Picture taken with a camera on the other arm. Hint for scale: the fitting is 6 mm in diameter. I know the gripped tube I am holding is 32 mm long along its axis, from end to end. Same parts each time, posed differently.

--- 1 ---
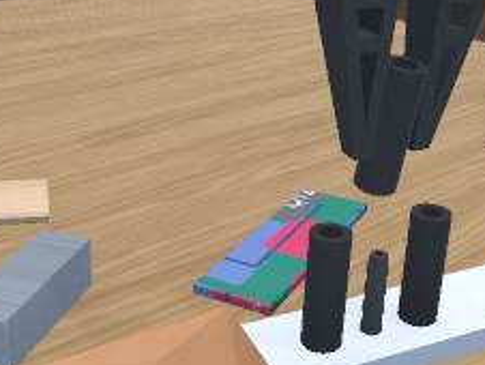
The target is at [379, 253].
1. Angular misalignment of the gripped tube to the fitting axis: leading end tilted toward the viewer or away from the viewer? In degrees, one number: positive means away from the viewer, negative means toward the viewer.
4.3
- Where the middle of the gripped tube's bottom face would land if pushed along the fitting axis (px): [366, 258]
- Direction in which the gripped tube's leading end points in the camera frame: [-0.17, 0.87, 0.47]

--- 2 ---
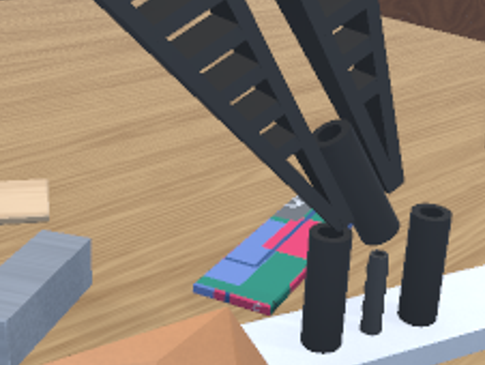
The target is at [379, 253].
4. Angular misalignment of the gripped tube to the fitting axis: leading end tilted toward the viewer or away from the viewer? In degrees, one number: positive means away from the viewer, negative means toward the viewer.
15.1
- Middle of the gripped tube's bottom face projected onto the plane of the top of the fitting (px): [377, 255]
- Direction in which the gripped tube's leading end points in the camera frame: [0.44, 0.76, 0.49]

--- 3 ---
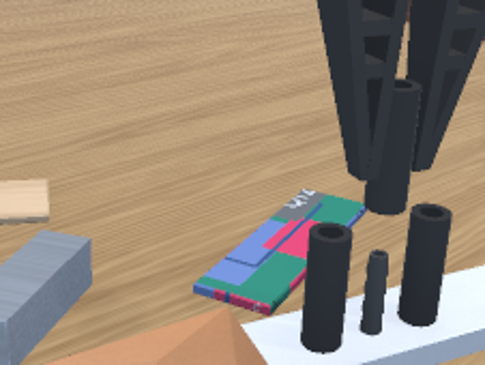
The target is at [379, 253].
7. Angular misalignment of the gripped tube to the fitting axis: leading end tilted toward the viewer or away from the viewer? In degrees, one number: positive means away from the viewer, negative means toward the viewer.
0.0
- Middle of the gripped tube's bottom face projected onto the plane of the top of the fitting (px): [379, 253]
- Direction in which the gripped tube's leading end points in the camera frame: [-0.06, 0.92, 0.39]

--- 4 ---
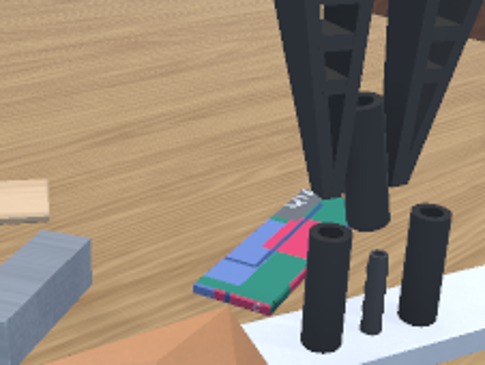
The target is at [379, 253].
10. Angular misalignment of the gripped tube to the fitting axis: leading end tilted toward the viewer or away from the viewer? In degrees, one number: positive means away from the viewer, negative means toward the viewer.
5.9
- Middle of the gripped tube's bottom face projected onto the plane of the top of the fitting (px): [363, 265]
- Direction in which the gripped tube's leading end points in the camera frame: [0.11, 0.88, 0.46]

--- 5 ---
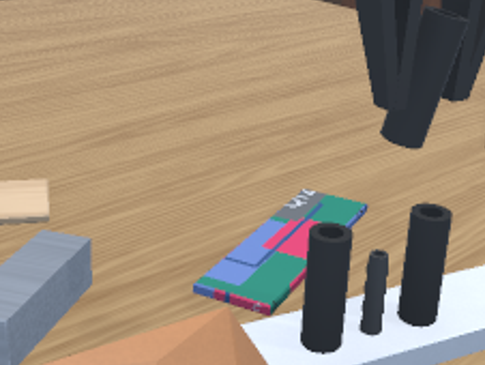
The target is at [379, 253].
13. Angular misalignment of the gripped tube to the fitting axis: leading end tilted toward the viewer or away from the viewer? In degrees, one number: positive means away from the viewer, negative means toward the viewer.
-4.0
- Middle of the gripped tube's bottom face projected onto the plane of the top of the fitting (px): [387, 255]
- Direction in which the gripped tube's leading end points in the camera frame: [-0.28, 0.90, 0.34]

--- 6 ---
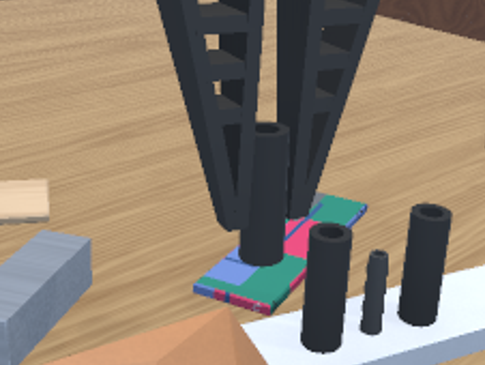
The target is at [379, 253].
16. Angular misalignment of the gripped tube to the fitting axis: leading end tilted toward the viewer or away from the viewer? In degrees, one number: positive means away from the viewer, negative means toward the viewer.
-1.6
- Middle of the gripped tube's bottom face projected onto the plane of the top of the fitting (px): [260, 277]
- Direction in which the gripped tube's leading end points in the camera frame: [-0.04, 0.93, 0.36]

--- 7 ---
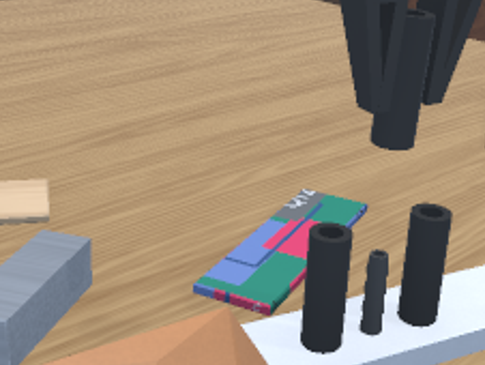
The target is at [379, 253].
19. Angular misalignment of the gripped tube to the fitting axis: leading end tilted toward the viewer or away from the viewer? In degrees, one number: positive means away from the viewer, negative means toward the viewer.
-1.6
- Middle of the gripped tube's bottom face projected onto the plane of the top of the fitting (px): [378, 253]
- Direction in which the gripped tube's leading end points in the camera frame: [-0.10, 0.92, 0.37]
